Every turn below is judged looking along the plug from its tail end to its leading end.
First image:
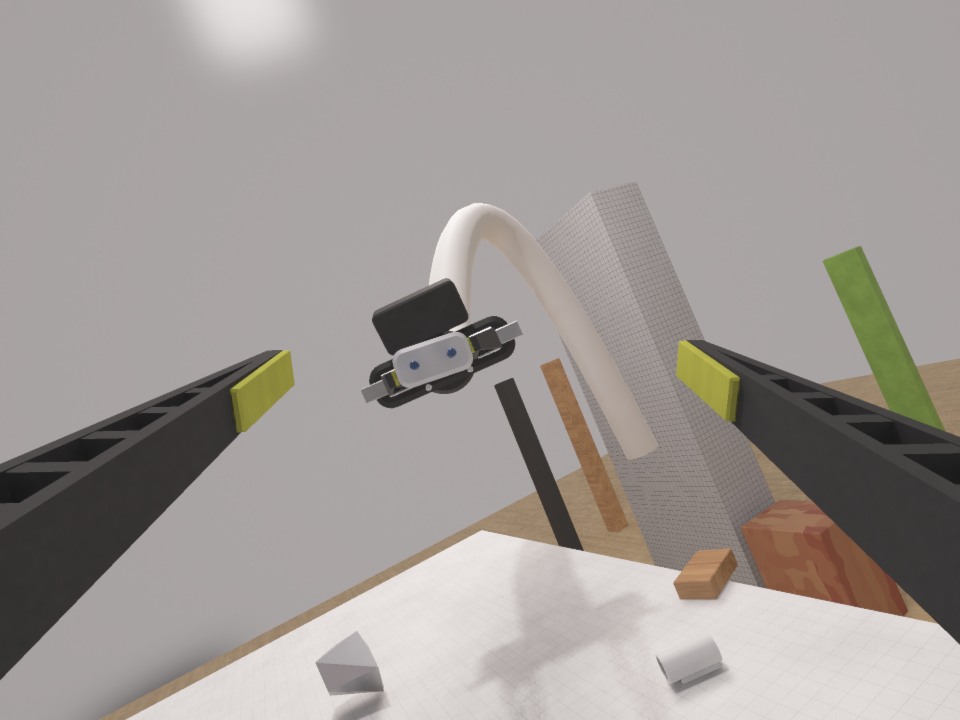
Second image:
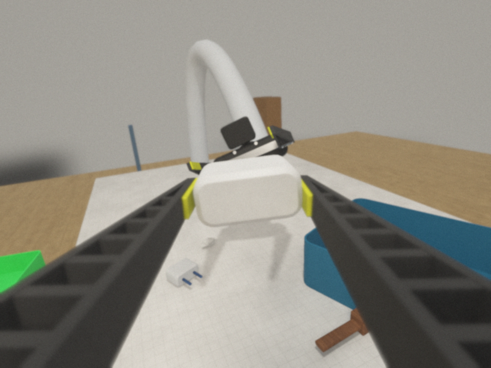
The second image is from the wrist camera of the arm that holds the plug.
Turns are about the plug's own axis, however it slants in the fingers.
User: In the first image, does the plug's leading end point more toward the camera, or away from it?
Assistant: toward
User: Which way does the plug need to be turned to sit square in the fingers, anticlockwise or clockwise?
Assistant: clockwise
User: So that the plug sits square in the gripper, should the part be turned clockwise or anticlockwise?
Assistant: clockwise
